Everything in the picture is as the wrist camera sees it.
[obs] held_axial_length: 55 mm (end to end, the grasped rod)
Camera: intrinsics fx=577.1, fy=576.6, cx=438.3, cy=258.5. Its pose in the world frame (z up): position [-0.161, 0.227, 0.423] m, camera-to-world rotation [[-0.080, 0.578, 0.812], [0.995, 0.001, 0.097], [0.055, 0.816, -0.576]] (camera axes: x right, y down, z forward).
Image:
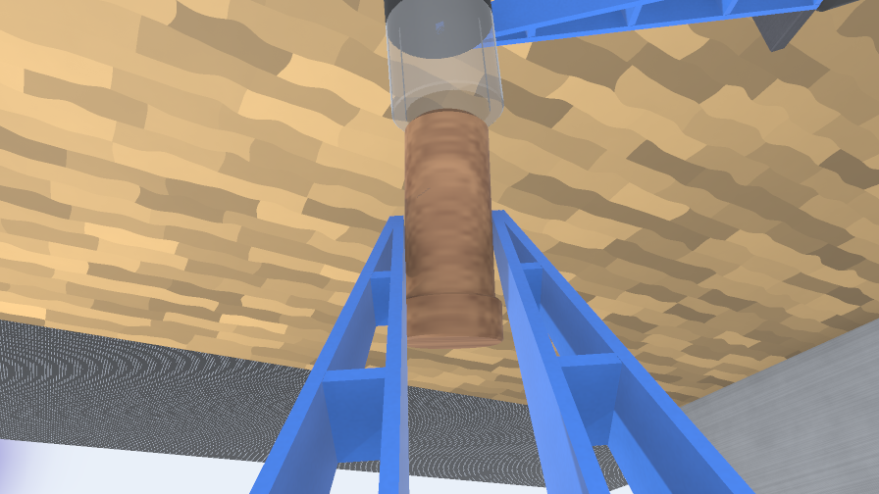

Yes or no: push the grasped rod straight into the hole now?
No. Swing the grasped rod's back end 4° to the right, pivoting on its tip. Move the grasped rod 0.7 mm to the right and 2.7 mm nearer to the camera. Then slide it straight in.
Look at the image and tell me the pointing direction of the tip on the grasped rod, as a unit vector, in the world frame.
[-0.34, 0.01, -0.94]
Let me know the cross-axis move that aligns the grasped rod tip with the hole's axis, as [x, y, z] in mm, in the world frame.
[-2.7, 0.3, 0.9]
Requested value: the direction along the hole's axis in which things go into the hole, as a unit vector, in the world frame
[-0.33, -0.06, -0.94]
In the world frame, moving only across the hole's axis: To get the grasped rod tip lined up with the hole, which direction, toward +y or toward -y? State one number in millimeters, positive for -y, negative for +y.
-0.3
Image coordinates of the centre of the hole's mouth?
(448, 113)
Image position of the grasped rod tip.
(446, 126)
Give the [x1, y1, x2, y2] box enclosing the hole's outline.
[405, 90, 490, 133]
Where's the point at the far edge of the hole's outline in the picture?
(449, 133)
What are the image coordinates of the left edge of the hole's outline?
(405, 118)
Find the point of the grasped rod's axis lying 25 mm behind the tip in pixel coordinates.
(448, 219)
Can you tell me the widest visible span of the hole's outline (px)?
85
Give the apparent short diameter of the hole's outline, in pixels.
43
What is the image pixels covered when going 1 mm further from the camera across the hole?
2.0
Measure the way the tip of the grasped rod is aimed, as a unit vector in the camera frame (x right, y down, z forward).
[-0.01, -0.96, 0.27]
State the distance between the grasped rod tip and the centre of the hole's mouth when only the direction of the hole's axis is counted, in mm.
1.9
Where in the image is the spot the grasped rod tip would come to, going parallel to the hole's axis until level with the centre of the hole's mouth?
(445, 119)
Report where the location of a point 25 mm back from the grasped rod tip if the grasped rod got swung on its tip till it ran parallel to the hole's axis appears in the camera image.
(455, 219)
